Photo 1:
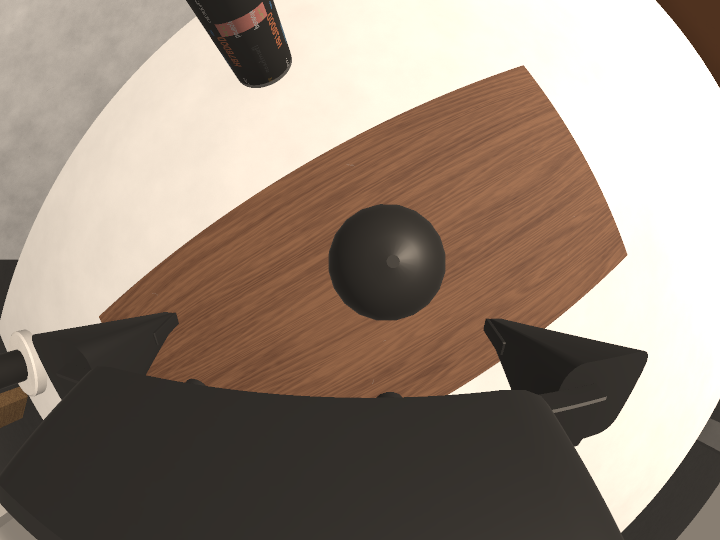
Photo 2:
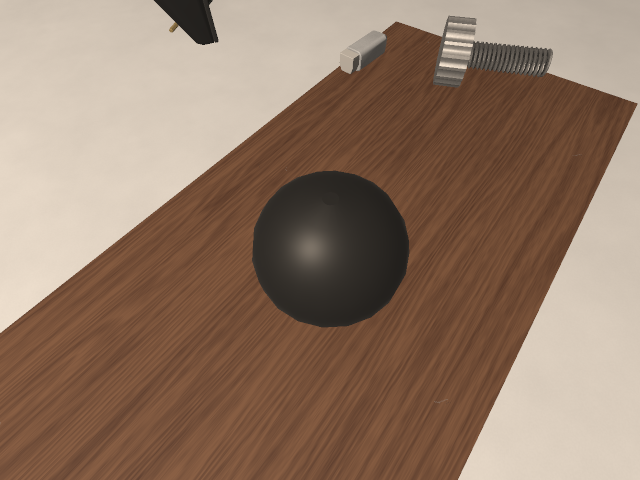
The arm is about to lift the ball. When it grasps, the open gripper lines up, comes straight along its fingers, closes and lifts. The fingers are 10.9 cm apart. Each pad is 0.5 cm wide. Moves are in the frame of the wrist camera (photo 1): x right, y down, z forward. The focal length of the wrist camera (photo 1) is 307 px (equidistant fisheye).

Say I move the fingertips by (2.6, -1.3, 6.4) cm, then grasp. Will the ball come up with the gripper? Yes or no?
No
